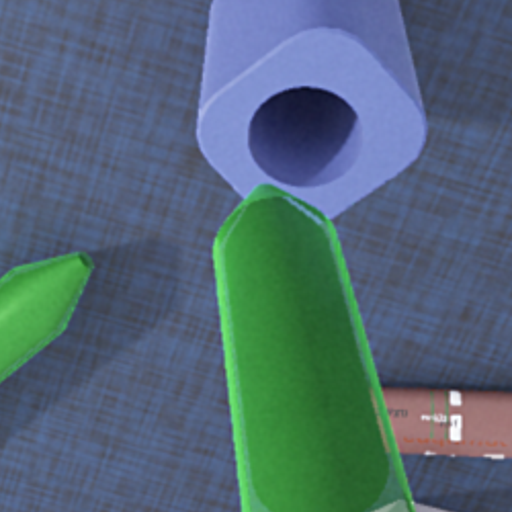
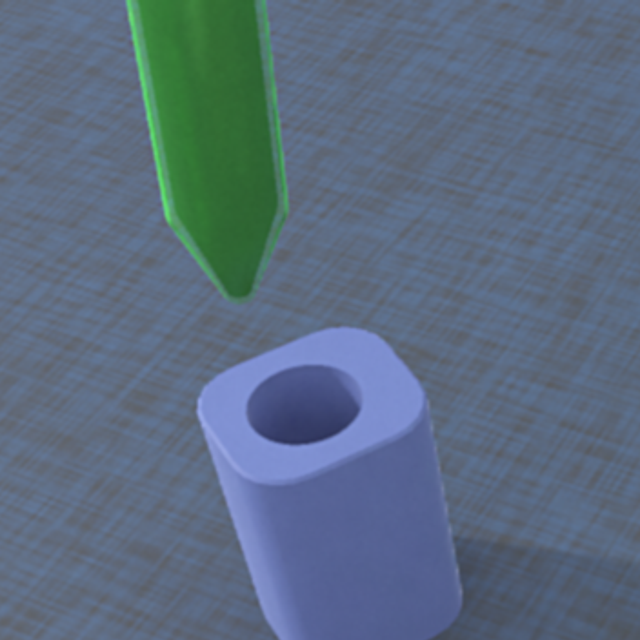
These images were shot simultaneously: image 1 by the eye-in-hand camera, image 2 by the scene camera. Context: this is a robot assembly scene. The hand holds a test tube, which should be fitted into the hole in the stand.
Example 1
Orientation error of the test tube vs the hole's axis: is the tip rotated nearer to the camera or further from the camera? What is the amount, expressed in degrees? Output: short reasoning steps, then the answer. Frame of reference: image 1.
If it were straight, the test tube would be seen about 31° from end-on
It's seen about 30° from end-on
Its rear end leans 31 - 30 = 1° nearer to the camera, so its tip points further from the camera
=> further, 1°

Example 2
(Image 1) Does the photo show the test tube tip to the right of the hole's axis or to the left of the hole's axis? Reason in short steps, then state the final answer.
Tip at (265, 195), hole at (305, 137)
Gap along the axis ≈ 18.2 mm
Pushed straight in, it lands at (266, 130)
Its miss has a component of 38.8 px to the left
Scale that way ≈ 6.95 px/mm
Offset = 38.8 / 6.95 = 5.6 mm
=> left

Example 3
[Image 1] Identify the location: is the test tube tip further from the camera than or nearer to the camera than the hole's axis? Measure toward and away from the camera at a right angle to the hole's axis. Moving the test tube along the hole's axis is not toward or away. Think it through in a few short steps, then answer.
Image 1: tip at (265, 195), hole at (305, 137)
Image 2: tip at (239, 294), hole at (304, 404)
Let g be the gap along the axis, d the offset away from image 1's camera, and s the offset to the right in image 1
s ≈ -5.6 mm
In image 1 it looks 7.4 mm out along the axis: 0.47 g + 0.88 d + 0.03 s = 7.4
In image 2 it looks 15.8 mm out along the axis: 0.75 g - 0.61 d - 0.25 s = 15.8
Solving: g = 18.3 mm, d = -1.2 mm
=> nearer
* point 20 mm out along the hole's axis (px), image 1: (308, 210)
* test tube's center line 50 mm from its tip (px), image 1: (316, 453)
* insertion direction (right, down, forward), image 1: [0.11, -0.42, 0.90]
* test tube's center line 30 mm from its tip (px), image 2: (210, 94)
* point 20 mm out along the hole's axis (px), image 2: (275, 291)
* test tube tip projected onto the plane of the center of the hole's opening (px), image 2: (268, 396)
